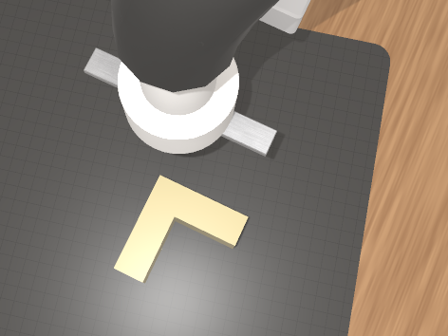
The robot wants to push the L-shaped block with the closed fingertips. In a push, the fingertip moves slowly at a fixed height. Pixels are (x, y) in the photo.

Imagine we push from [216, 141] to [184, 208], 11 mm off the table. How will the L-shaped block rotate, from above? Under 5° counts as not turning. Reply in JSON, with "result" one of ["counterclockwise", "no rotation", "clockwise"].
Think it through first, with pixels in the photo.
In the photo, it goes mostly down.
The center of mass is at [175, 225].
The push's line passes through the center of mass.
Pushing down, through the center of mass, slides it with almost no turn.
Answer: {"result": "no rotation"}
